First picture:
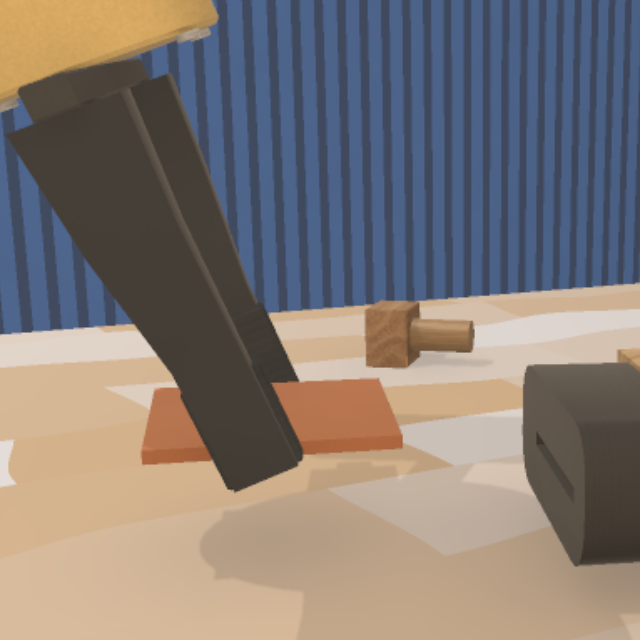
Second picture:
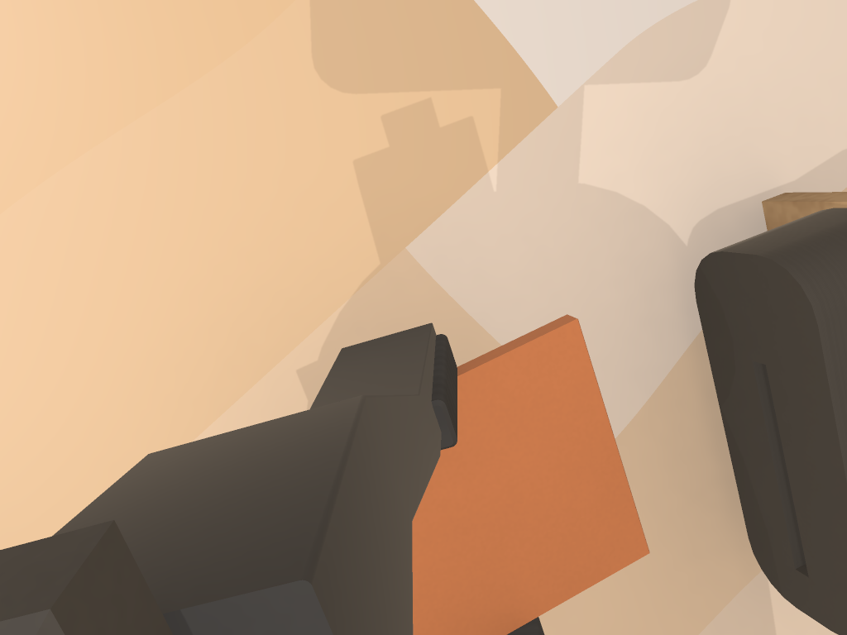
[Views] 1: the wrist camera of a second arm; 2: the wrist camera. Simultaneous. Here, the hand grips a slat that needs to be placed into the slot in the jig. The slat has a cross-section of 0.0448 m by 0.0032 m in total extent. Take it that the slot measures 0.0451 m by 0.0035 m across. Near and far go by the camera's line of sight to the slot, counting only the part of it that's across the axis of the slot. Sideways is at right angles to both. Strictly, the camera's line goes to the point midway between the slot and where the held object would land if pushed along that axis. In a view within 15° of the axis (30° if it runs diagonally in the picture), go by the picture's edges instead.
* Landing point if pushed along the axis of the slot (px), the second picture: (787, 361)
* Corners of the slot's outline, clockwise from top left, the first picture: (536, 431), (574, 488), (573, 504), (536, 444)

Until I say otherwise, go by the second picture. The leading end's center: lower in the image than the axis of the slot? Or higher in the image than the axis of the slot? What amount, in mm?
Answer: Higher, 17 mm

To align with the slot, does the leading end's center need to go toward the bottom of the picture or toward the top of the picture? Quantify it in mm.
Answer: Down, 17 mm
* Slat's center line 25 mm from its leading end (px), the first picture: (283, 416)

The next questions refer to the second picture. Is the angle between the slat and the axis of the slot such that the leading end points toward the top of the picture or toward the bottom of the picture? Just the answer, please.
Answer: Up
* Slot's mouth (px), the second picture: (781, 471)

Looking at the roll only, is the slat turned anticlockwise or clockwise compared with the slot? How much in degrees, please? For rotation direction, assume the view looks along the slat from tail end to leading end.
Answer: Clockwise, 4.0 degrees

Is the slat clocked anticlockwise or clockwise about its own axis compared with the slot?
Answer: Clockwise
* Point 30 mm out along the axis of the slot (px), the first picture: (422, 470)
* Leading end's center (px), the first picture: (390, 410)
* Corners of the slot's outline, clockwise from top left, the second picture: (752, 360), (765, 364), (808, 577), (795, 569)

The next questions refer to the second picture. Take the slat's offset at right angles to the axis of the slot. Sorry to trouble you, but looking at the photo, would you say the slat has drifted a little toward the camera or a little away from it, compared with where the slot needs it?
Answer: toward
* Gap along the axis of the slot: 36 mm
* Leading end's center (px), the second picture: (611, 438)
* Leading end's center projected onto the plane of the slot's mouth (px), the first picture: (535, 406)

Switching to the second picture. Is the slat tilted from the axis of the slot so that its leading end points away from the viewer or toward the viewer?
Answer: Toward

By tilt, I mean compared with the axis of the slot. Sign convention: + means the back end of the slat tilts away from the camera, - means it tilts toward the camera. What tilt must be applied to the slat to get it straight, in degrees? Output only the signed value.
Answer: -2.5
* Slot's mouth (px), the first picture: (553, 464)
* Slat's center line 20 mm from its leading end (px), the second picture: (504, 494)
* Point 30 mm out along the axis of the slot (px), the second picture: (647, 535)
